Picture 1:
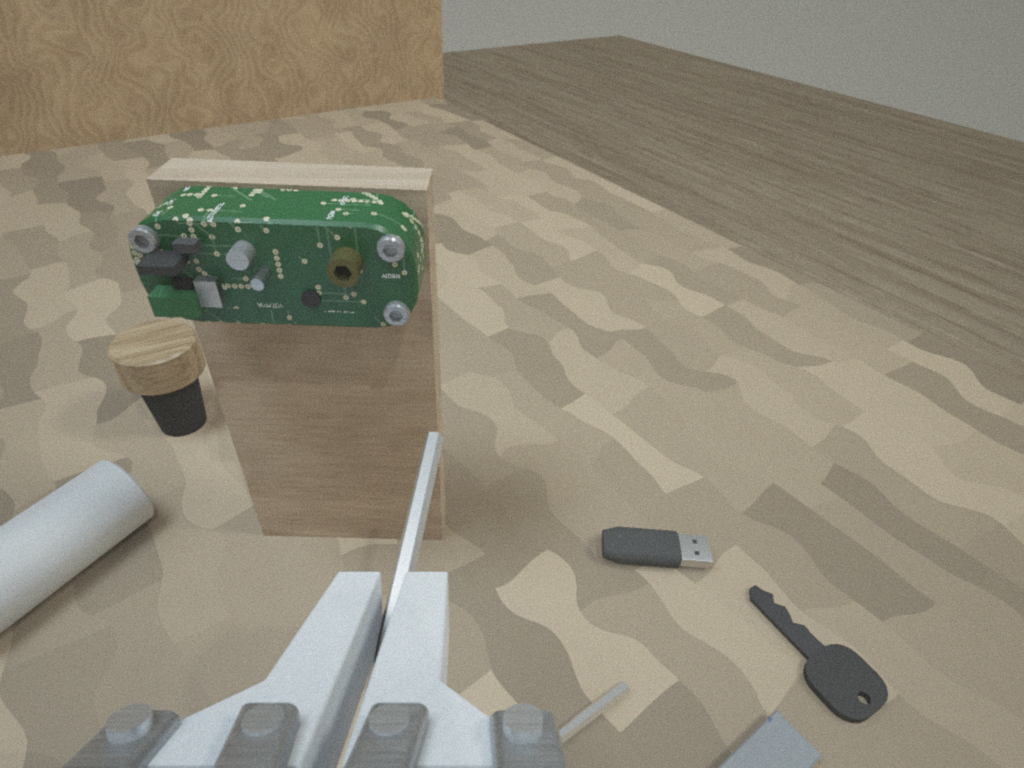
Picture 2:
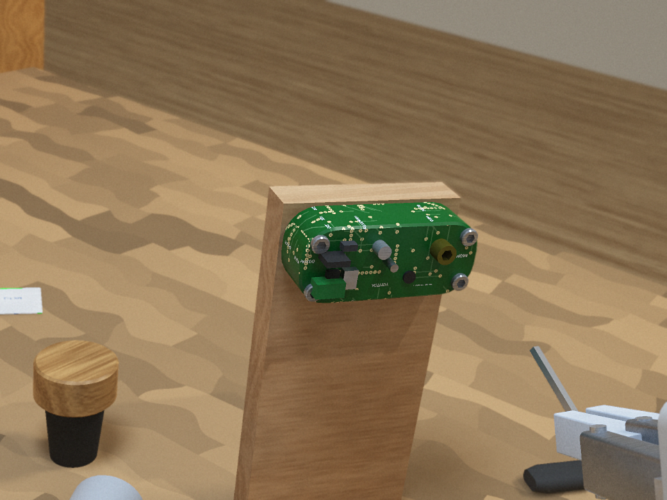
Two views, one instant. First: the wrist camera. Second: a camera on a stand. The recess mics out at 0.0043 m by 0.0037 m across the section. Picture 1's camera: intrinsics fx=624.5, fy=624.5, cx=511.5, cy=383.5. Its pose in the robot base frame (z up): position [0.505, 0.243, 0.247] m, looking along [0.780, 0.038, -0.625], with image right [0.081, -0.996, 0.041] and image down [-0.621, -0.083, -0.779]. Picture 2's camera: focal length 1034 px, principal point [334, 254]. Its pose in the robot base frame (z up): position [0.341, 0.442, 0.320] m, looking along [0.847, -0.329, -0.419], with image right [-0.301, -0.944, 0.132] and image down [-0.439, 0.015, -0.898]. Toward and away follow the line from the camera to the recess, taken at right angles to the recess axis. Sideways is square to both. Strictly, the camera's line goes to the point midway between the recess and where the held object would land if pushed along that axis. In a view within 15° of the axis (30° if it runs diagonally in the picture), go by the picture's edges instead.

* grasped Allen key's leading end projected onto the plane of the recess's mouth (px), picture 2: [491, 308]
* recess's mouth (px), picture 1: [342, 273]
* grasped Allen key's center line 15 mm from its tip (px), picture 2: [553, 380]
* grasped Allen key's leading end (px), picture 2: [534, 349]
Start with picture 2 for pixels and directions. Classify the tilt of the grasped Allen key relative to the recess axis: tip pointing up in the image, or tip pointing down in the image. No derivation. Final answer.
up
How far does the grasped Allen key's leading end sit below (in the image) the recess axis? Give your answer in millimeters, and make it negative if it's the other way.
3
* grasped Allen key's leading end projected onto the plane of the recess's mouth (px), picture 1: [446, 356]
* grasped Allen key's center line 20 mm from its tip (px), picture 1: [416, 519]
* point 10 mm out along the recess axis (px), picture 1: [332, 295]
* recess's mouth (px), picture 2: [447, 255]
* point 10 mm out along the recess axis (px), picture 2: [460, 268]
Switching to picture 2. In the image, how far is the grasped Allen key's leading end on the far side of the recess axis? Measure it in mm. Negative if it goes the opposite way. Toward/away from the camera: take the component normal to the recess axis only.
32
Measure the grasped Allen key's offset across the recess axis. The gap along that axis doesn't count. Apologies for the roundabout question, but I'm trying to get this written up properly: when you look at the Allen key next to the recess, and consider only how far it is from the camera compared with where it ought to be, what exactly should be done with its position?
Move it closer to the camera
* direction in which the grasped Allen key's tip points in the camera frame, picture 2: [-0.26, -0.60, 0.76]
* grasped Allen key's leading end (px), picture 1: [435, 435]
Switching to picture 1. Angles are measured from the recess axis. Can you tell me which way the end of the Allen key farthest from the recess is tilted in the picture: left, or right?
Left
